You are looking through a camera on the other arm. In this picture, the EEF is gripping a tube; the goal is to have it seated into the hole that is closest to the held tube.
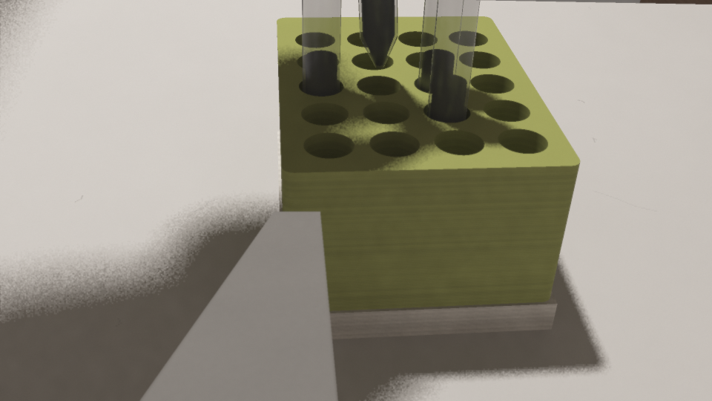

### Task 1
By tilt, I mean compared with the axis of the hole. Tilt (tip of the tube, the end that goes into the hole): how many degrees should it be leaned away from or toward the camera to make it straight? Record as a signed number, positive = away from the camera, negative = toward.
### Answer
-6°
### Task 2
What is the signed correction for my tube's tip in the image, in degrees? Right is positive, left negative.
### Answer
-4°
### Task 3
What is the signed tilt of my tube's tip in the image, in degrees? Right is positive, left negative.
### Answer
4°
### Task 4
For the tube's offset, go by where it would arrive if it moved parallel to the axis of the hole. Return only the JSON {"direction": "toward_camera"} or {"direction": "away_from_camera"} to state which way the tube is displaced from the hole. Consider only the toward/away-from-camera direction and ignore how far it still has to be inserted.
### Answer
{"direction": "away_from_camera"}
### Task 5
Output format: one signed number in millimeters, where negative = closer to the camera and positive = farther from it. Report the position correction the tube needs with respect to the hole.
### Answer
-2.3
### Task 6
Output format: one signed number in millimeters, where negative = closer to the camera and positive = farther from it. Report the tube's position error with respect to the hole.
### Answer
2.3
